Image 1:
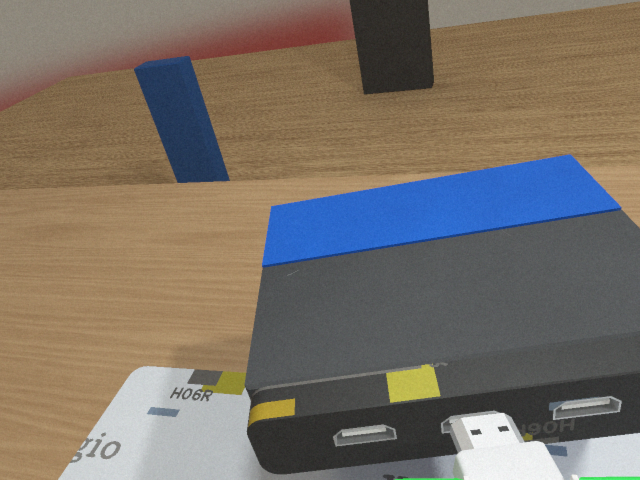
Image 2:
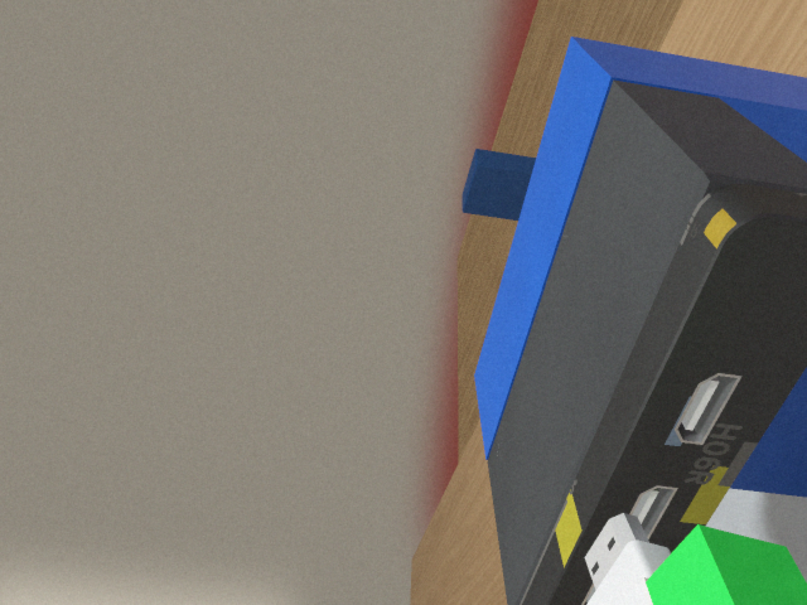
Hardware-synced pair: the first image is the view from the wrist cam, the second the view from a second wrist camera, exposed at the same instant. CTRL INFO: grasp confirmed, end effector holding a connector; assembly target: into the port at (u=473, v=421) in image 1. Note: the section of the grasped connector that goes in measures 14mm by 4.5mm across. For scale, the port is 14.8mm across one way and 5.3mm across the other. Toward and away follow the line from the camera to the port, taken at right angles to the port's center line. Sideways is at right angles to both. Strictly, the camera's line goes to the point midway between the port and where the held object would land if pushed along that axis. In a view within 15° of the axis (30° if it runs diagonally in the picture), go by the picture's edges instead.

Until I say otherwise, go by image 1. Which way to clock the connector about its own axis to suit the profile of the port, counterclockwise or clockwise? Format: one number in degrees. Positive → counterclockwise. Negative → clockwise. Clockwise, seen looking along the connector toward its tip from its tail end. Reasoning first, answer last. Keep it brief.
Across its tip, its midline runs from [450, 424] to [510, 417]
Matched to the port, that would run from [450, 428] to [510, 413]
So it's rolled about 10° clockwise
=> 10
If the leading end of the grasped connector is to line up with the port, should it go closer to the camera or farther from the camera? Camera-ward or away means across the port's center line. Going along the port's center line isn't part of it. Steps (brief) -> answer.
Image 1: tip at [480, 421], port at [473, 421]
Image 2: tip at [607, 540], port at [646, 513]
Let g be the gap along the axis, d the offset away from image 1's camera, and s the offset to the right in image 1
s ≈ 1.7 mm
In image 1 it looks 0.3 mm out along the axis: 0.81 g + 0.59 d = 0.3
In image 2 it looks -8.0 mm across the axis (right is positive): 0.91 d + 0.42 s = -8.0
Solving: g = 7.3 mm, d = -9.6 mm
=> farther
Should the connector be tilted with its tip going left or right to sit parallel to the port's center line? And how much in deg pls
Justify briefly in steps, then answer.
Tip at [480, 421]
10 mm back along its center line: [499, 460]
If it were straight, that would be at [492, 461]
The difference has a component of 6.3 px right
At about 4.91 px/mm, that's 6.3 / 4.91 = 1.3 mm
Its tail end leans asin(1.3 / 10) = 7° that way, so its tip points left
=> 7° right
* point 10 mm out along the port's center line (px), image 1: [483, 457]
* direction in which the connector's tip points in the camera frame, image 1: [-0.13, -0.53, 0.84]
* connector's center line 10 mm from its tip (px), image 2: [625, 586]
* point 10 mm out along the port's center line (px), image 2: [663, 559]
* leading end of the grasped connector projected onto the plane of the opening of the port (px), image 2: [597, 507]
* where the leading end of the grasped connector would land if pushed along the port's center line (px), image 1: [472, 395]
